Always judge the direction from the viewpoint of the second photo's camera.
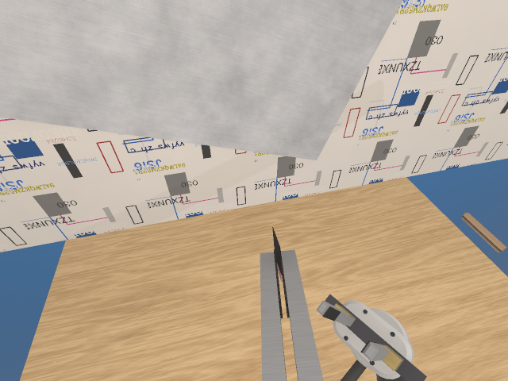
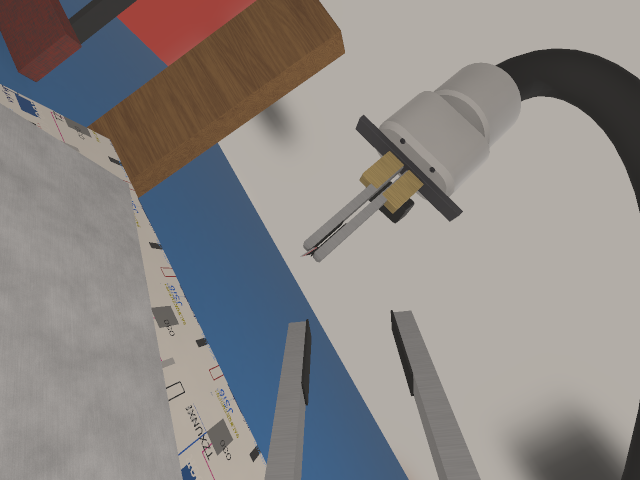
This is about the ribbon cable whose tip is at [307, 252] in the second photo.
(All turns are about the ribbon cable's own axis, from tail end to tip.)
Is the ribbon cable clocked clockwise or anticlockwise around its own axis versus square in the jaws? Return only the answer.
Clockwise
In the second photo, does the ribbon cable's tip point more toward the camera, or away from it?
Toward
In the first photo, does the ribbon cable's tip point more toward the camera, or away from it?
Away
